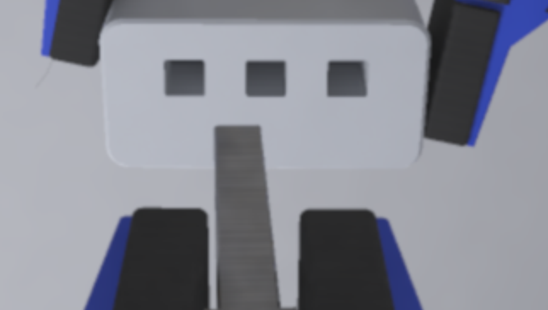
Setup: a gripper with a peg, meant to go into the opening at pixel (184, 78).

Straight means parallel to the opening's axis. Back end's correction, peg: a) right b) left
b

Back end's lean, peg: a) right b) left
a

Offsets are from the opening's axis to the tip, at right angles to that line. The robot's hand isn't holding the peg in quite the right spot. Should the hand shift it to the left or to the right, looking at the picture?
It should shift it to the left.

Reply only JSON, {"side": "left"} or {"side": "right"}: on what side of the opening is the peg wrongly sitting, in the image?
{"side": "right"}

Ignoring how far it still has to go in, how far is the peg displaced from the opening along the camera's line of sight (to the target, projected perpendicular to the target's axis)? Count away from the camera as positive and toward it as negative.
-4.1 mm

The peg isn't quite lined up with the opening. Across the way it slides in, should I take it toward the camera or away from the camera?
away

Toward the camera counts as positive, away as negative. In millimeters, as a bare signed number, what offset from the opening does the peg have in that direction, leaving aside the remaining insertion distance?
4.1

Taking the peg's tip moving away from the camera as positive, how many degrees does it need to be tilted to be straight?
-2°

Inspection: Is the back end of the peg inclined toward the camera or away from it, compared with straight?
The back end is inclined 2° toward the camera.
